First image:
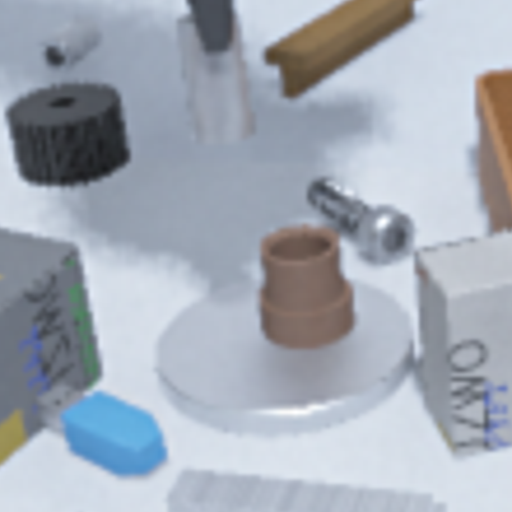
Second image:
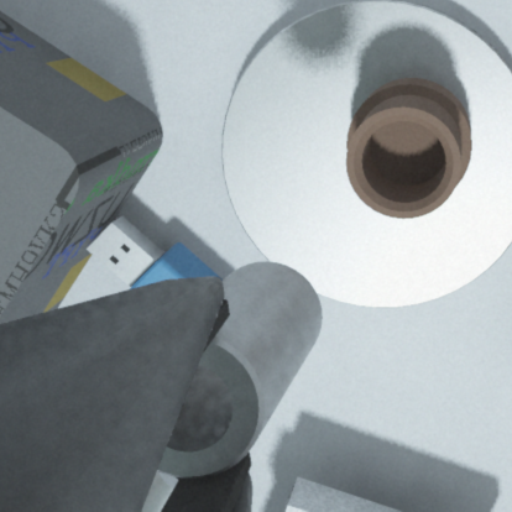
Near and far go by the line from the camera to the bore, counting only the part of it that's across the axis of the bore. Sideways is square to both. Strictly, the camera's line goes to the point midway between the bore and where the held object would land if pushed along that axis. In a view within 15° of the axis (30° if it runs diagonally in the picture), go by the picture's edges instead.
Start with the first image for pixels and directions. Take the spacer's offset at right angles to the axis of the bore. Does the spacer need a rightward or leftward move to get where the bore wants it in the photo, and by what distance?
Rightward, 14.7 mm
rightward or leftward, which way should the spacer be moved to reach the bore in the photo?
rightward
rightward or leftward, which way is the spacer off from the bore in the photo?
leftward
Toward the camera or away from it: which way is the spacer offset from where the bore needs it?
Toward
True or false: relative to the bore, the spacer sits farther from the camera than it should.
False
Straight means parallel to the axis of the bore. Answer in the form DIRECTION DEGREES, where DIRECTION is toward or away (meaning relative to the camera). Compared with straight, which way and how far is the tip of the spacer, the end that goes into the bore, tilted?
toward 7.3
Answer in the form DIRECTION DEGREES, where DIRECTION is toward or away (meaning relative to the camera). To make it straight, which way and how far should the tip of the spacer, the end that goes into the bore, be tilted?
away 7.3
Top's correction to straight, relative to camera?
7.3° toward the camera.
